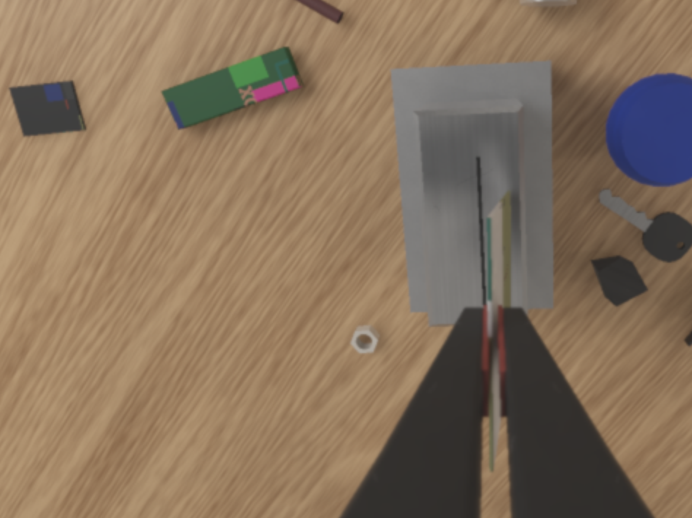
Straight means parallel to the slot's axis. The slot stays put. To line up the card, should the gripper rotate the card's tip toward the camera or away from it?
Rotate the tip 8° toward the camera.

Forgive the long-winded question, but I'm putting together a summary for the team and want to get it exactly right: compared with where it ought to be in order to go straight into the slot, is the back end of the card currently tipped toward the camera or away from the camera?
Toward

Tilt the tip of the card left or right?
Left

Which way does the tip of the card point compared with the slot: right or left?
Right

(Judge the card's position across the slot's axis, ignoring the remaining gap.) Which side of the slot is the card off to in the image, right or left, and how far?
Right, 9.3 mm

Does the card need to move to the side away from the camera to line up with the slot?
No

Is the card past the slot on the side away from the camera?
Yes
